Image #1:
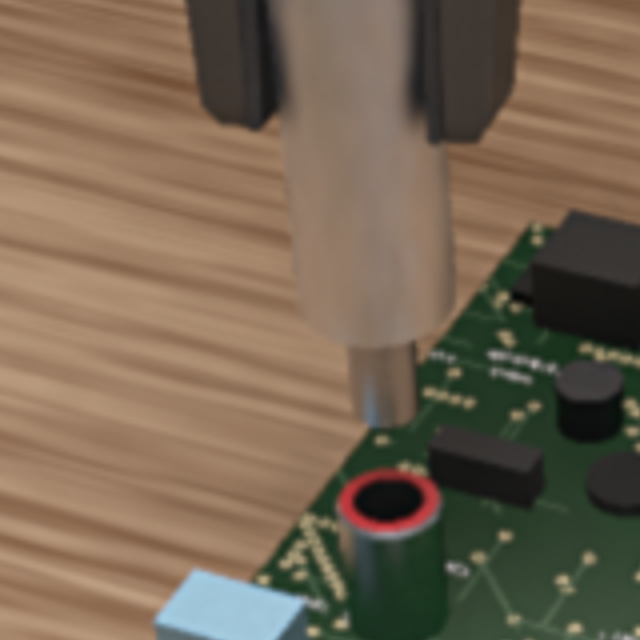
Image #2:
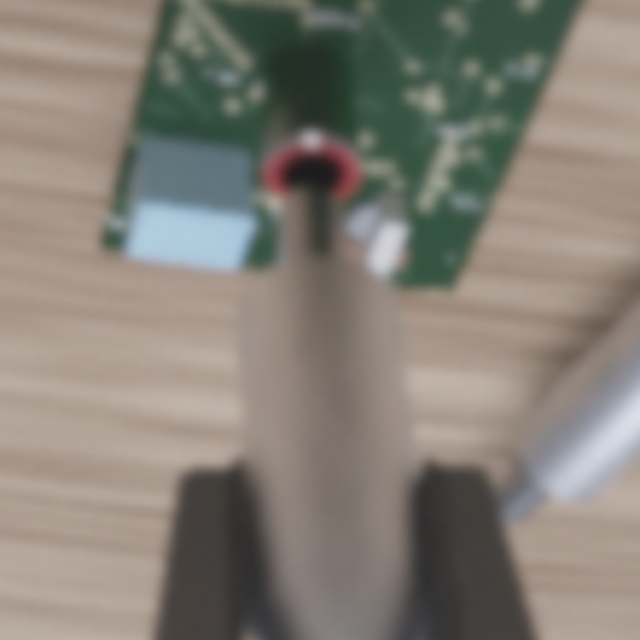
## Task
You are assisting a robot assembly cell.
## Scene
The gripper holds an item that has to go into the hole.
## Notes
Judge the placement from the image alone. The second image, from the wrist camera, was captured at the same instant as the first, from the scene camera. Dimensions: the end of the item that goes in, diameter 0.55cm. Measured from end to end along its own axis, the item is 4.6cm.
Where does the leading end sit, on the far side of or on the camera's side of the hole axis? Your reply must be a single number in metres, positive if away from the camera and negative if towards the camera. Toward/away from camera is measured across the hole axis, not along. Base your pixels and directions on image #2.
-0.0031
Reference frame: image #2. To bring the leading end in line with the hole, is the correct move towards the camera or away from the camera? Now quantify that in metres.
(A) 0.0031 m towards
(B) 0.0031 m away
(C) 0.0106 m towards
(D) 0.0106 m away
B
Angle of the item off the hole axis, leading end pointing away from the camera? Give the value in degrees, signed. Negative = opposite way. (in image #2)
0.0
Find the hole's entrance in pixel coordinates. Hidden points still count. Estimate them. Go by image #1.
[389, 500]
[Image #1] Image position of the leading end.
[386, 414]
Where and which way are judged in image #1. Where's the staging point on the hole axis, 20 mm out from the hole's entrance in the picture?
[371, 293]
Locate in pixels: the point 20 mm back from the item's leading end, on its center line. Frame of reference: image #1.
[369, 200]
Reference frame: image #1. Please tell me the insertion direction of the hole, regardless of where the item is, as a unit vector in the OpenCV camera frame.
[0.03, 0.70, 0.72]
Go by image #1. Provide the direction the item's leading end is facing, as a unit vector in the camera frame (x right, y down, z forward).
[0.03, 0.70, 0.72]
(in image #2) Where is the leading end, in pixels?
[311, 203]
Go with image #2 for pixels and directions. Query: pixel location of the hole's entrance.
[312, 175]
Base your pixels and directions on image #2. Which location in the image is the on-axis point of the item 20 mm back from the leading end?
[325, 402]
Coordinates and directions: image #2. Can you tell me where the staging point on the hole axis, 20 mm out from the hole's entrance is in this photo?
[325, 362]
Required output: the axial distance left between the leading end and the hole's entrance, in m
0.0062
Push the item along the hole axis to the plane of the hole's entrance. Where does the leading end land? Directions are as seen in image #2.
[307, 149]
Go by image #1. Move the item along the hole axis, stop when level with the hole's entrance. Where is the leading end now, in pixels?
[391, 476]
